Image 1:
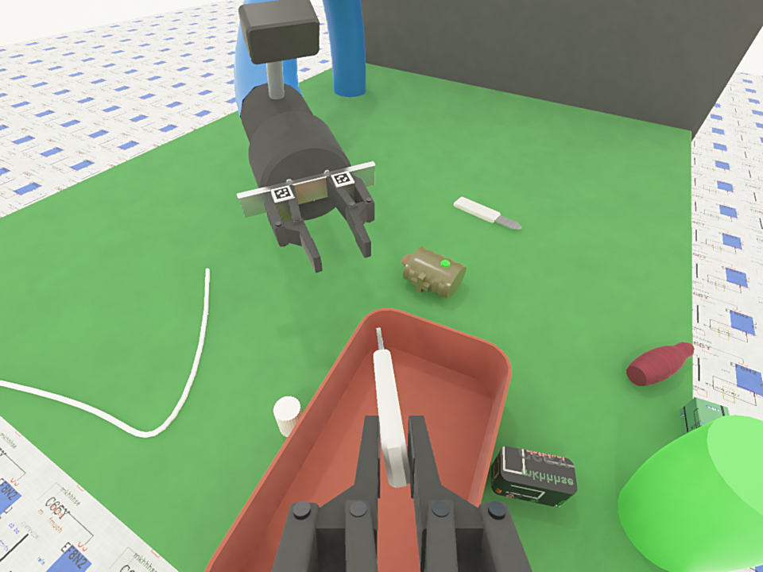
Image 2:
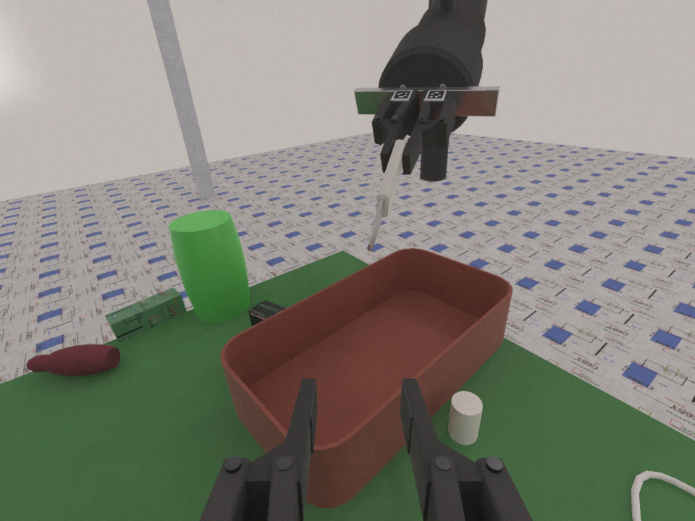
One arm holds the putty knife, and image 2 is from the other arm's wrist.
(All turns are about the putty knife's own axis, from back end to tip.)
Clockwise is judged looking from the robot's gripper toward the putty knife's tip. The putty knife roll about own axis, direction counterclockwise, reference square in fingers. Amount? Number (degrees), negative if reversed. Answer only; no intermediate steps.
9
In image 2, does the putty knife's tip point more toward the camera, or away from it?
Toward
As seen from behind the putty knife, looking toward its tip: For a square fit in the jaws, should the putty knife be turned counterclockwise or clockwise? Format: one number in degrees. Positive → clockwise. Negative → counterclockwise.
9
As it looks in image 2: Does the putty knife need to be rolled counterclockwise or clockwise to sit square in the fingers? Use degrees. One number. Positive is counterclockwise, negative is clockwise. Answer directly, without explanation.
9
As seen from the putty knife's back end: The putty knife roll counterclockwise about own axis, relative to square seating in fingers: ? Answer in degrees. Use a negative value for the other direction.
9
